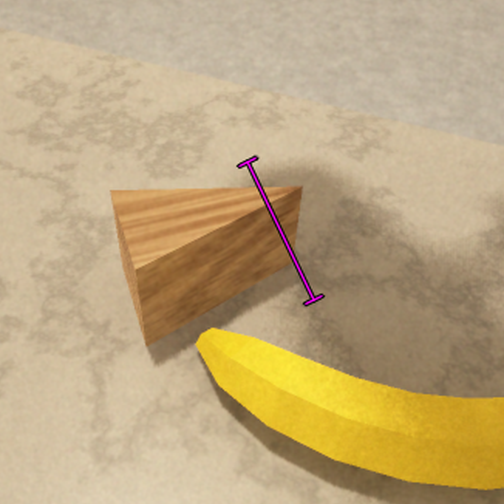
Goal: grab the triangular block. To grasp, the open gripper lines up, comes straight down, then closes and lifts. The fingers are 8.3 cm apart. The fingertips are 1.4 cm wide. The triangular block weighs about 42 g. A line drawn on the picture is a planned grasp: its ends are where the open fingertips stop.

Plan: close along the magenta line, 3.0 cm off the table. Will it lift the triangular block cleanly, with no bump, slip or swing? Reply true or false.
true
